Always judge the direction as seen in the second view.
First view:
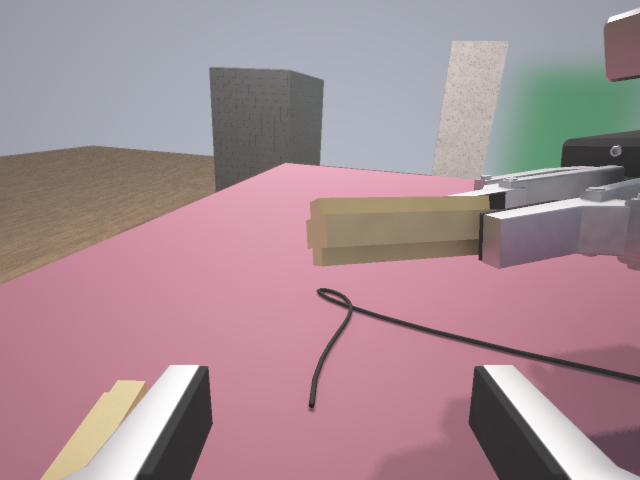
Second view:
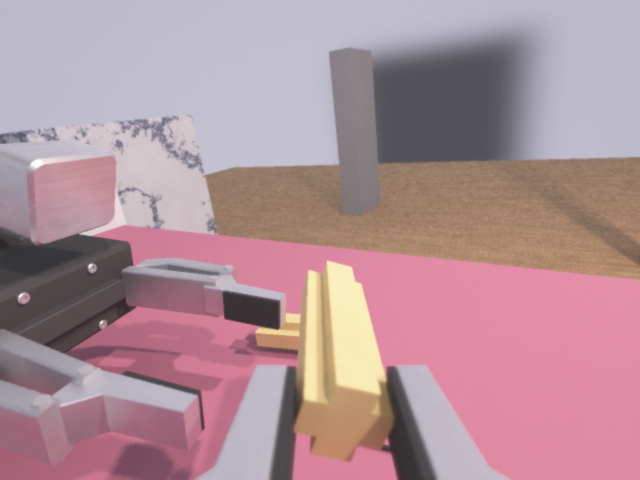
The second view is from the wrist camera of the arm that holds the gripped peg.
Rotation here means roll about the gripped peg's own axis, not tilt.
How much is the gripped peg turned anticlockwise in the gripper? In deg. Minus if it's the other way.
-16.2
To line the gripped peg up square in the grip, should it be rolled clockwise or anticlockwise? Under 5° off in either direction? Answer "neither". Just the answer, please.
anticlockwise
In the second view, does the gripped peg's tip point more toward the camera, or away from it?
away
